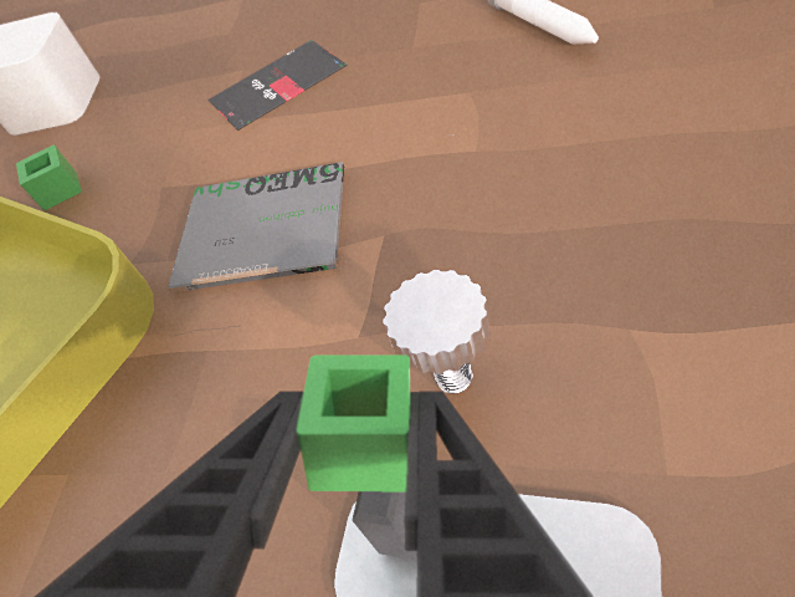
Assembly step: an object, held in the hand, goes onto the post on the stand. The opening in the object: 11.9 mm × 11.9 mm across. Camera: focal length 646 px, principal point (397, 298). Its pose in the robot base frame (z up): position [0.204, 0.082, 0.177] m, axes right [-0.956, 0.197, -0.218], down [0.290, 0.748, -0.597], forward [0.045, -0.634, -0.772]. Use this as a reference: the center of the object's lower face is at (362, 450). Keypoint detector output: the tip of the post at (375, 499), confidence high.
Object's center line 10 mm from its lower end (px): (358, 418)
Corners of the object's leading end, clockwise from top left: (319, 413), (411, 413), (410, 492), (307, 492)
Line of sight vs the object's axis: 38.0°
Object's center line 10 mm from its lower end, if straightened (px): (348, 428)
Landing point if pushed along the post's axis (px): (390, 495)
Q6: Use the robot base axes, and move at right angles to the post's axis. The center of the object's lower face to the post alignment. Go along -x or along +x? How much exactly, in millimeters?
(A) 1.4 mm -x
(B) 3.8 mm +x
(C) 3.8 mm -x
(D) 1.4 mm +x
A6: B
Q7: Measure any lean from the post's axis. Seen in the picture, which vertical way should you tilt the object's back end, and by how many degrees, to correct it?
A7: Down, 13.2°
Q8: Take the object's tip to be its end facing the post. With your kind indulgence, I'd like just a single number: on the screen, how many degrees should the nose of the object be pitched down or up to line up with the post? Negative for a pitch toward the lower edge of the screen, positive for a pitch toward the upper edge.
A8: +13.2°
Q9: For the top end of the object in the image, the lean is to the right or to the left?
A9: right
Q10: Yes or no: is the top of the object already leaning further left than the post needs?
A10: no
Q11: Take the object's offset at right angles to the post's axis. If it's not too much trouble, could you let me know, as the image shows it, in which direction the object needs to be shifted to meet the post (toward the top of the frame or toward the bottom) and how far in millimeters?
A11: Toward the bottom of the frame, 0.6 mm
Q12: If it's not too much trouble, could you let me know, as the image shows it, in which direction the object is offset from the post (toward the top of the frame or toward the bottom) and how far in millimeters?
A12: Toward the top of the frame, 0.6 mm
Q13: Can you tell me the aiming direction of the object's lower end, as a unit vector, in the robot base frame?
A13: [0.23, 0.19, -0.96]
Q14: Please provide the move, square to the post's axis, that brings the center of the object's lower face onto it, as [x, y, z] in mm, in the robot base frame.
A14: [3.8, -0.1, 0.0]
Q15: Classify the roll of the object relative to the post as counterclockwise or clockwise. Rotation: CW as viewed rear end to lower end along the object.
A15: Counterclockwise
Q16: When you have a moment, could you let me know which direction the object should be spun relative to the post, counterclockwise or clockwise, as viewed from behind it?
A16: Clockwise
